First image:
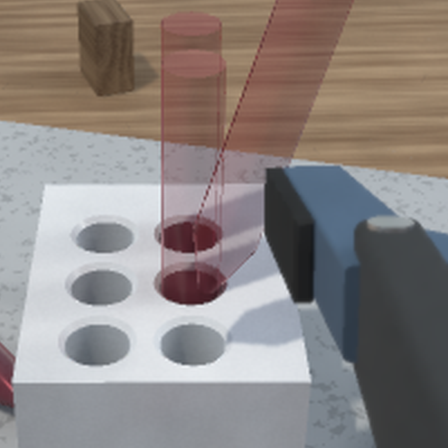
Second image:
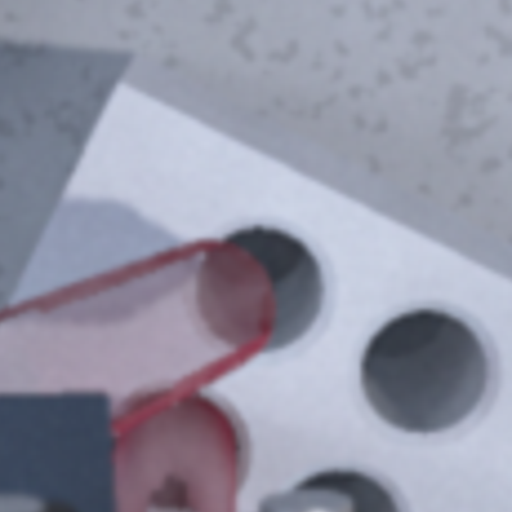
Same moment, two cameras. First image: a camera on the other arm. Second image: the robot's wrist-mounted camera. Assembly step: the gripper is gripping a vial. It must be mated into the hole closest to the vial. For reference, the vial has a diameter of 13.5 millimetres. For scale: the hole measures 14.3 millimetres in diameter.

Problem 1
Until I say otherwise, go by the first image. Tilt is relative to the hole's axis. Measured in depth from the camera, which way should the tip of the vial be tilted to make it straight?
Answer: Away from the camera
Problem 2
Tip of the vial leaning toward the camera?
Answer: Yes
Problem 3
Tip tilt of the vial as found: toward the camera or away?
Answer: As found, the tip is tilted 10° toward the camera.
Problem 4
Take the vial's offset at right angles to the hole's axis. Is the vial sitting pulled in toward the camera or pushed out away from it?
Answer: Pulled in toward the camera, 2.0 mm.
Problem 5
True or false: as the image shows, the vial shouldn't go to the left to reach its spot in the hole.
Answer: False
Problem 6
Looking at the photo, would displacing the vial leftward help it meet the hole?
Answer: Yes
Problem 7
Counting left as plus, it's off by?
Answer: -2.5 mm
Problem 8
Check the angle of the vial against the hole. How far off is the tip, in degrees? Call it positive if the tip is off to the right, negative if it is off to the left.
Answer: -17°
